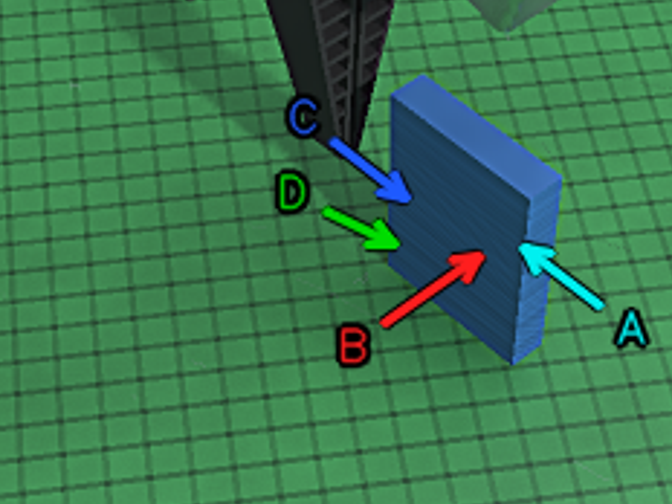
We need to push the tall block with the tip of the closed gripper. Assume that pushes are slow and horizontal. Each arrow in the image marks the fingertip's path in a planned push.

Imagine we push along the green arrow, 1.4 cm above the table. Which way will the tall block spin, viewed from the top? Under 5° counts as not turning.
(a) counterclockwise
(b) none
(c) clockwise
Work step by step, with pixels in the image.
The push goes from (326, 211) to (393, 244).
In the image, it goes mostly right.
The center of mass is at (468, 224). Projected to the push's height, it's at (465, 277).
The push's line passes through the center of mass.
Pushing right, through the center of mass, slides it with almost no turn.
Answer: b
